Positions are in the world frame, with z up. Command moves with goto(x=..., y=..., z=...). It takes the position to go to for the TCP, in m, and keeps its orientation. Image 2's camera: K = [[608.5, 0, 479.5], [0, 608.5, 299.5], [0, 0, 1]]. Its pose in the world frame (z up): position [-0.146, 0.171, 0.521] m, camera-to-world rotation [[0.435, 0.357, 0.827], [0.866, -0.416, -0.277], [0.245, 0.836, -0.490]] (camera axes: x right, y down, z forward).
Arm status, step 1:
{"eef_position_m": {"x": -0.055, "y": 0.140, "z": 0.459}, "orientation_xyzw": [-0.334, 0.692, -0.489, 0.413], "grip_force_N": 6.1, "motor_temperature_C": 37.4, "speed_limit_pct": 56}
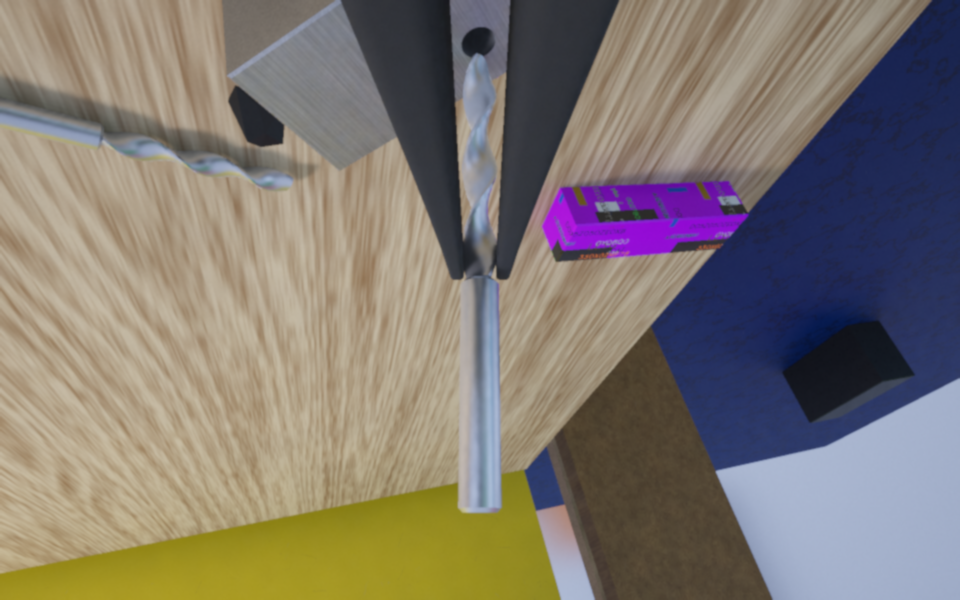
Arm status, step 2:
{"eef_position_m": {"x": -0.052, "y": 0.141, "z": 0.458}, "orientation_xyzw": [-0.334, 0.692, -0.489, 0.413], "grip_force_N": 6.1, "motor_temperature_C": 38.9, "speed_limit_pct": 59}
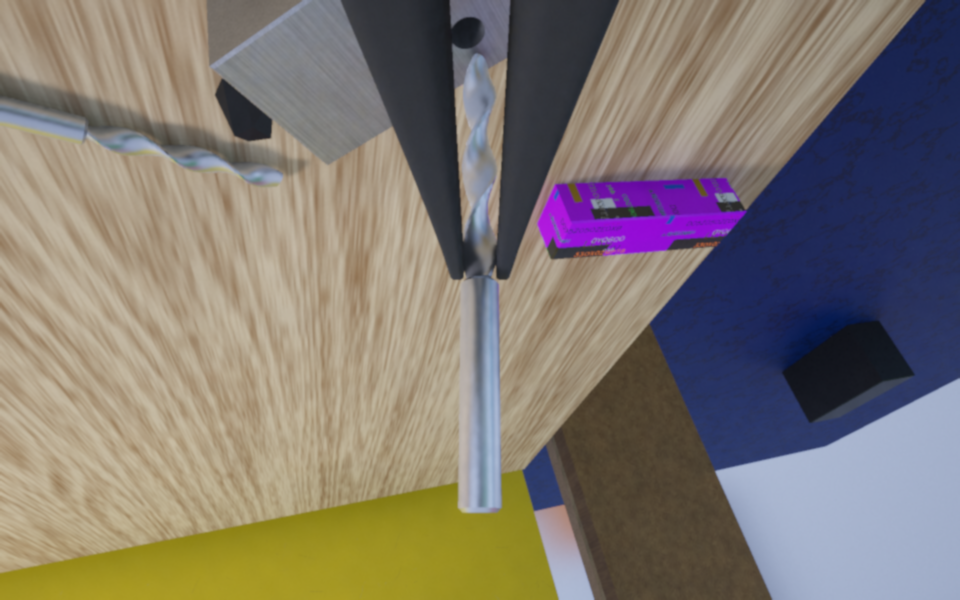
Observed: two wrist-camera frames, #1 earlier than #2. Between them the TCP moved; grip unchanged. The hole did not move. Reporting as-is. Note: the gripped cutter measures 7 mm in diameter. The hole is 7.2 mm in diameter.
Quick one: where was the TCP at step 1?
{"x": -0.055, "y": 0.140, "z": 0.459}
